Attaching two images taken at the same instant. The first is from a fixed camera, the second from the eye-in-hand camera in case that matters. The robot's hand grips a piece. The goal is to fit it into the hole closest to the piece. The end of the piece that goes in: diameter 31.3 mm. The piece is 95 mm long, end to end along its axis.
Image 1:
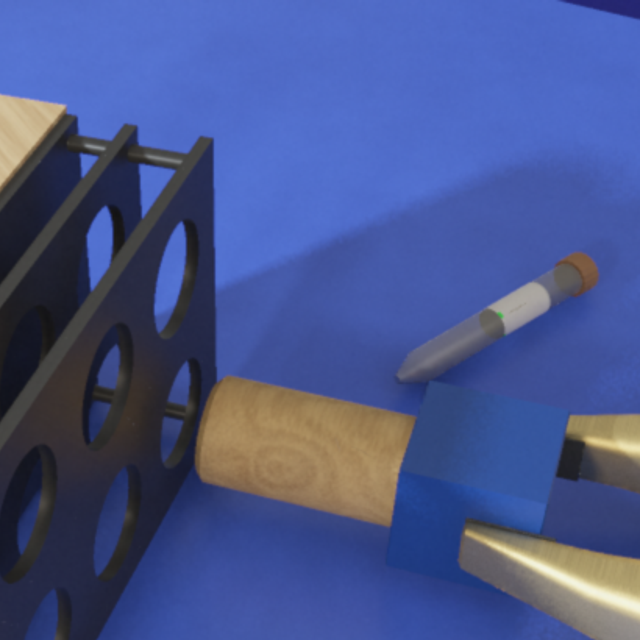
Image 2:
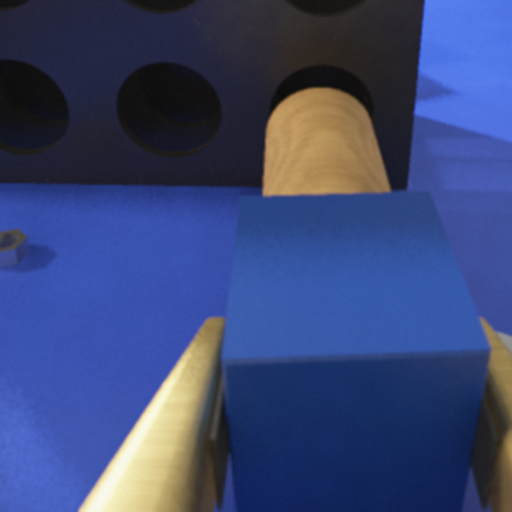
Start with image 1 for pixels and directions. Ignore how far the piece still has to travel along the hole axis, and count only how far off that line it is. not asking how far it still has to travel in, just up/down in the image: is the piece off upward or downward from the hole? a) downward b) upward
a
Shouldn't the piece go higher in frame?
Yes
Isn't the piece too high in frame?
No
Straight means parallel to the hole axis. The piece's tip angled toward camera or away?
toward
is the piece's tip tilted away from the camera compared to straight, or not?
no
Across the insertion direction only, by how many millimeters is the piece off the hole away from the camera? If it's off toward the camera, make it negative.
+0.7 mm
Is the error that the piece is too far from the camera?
Yes
